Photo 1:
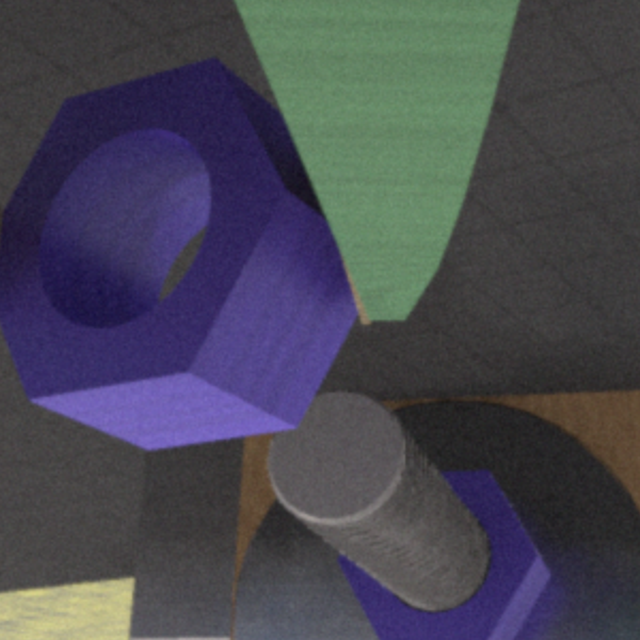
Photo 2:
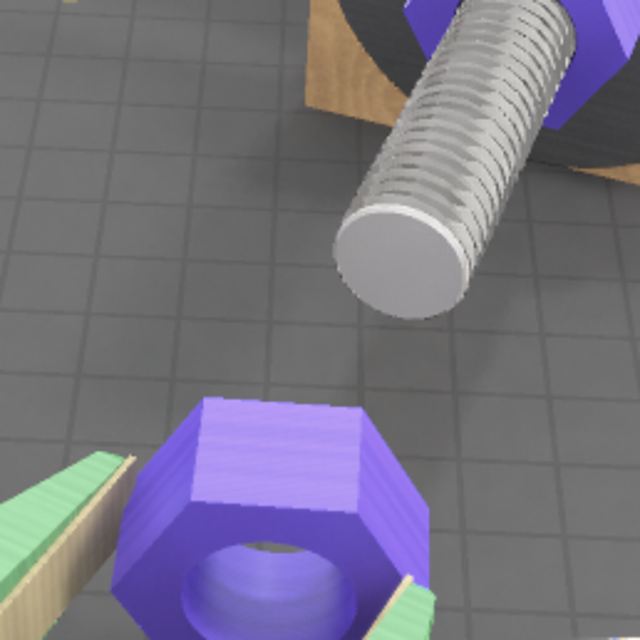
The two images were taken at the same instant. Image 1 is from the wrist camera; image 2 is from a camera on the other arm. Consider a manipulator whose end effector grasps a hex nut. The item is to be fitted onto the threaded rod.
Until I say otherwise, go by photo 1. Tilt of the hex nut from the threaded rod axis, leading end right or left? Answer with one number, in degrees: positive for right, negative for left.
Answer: +16
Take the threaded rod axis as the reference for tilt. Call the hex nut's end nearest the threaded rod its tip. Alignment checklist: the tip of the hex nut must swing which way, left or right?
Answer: left
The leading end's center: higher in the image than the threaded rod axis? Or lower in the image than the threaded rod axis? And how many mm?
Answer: 4 mm higher
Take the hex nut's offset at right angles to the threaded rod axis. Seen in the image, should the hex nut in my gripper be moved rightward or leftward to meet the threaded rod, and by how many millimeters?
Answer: Leftward, 2 mm
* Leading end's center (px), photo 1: (234, 295)
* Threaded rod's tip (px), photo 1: (334, 454)
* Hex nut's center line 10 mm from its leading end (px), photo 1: (171, 257)
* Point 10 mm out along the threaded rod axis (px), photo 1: (312, 431)
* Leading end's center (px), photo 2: (278, 496)
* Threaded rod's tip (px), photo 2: (398, 266)
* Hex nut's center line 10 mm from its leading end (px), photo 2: (272, 557)
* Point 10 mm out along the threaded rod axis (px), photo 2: (376, 310)
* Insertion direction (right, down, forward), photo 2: [0.33, -0.59, 0.74]
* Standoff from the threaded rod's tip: 43 mm
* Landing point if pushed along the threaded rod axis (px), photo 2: (383, 285)
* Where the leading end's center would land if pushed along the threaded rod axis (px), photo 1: (349, 426)
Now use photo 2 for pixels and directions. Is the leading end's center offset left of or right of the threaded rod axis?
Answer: Left
